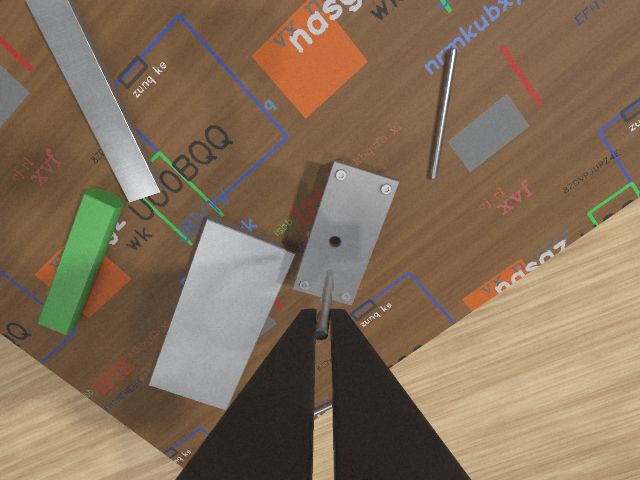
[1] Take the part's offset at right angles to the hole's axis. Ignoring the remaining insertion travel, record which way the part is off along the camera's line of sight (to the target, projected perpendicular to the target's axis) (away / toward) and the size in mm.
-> Away, 1.8 mm

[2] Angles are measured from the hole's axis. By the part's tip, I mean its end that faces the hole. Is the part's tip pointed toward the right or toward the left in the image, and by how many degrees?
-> Toward the right, 3°

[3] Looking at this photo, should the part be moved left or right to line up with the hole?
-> It should be moved right.

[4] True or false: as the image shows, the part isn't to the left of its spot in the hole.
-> False

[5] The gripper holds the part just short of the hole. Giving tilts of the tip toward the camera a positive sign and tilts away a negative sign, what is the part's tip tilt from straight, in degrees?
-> -10°

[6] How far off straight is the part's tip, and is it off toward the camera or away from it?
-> 10°, away from the camera
